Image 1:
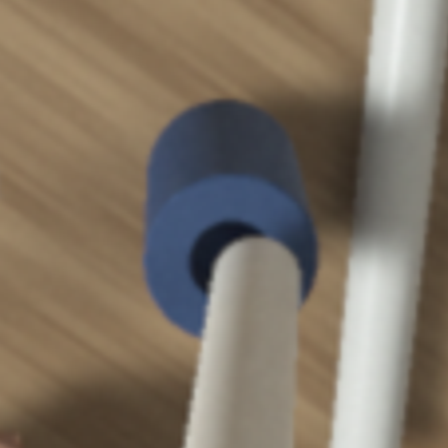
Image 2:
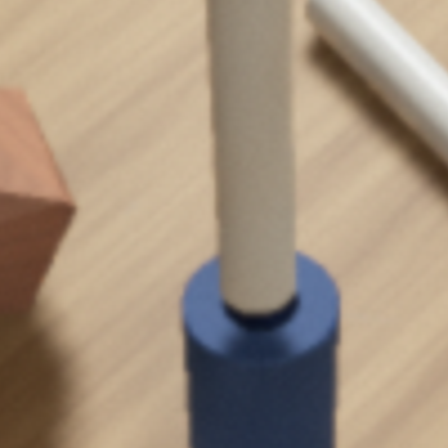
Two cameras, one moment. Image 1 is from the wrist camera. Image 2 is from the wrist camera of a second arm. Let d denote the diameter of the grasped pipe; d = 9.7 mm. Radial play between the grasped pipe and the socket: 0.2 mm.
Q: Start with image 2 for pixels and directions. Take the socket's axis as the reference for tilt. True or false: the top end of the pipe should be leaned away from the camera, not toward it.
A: False

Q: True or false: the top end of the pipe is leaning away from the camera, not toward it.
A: True

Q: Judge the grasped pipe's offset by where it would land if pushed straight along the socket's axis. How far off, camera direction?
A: 2.7 mm too close to the camera.

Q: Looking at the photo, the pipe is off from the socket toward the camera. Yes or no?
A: Yes
